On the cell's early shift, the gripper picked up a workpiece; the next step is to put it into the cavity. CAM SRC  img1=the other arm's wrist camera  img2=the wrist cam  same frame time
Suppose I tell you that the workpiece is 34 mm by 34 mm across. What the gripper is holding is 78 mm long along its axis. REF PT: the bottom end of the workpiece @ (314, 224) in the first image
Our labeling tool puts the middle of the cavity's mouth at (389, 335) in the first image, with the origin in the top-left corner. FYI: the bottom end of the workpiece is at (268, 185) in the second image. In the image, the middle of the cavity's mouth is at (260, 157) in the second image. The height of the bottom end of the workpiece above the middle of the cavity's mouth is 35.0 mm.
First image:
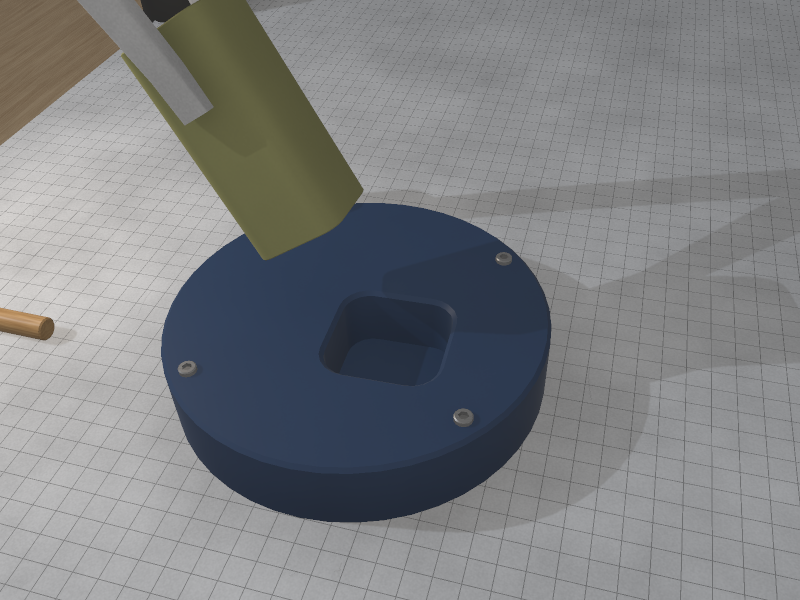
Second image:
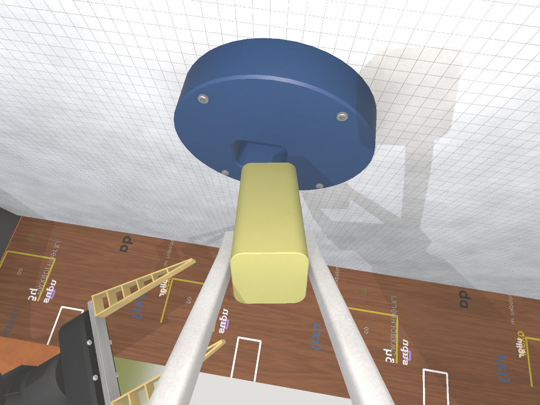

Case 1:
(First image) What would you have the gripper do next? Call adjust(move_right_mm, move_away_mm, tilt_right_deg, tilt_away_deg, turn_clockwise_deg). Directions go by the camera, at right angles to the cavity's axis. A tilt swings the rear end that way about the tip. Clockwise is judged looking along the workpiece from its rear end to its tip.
adjust(22.3, -21.9, 27, -21, 2)
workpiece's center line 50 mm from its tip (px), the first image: (230, 96)
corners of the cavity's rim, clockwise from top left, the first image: (350, 289), (457, 305), (433, 387), (315, 367)
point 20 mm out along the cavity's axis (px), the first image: (386, 292)
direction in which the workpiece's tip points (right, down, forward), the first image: [0.51, 0.79, 0.34]
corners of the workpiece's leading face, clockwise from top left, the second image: (240, 162), (296, 162), (294, 206), (243, 207)
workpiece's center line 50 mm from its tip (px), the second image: (269, 238)
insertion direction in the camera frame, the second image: [0.16, -0.92, 0.36]
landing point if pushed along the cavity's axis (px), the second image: (277, 139)
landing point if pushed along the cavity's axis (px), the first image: (324, 300)
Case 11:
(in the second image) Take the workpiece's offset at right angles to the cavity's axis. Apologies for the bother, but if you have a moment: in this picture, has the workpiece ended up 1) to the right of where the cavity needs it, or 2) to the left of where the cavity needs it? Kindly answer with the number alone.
1
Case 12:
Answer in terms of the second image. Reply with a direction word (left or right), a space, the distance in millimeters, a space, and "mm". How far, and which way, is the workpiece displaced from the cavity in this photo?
right 9.5 mm
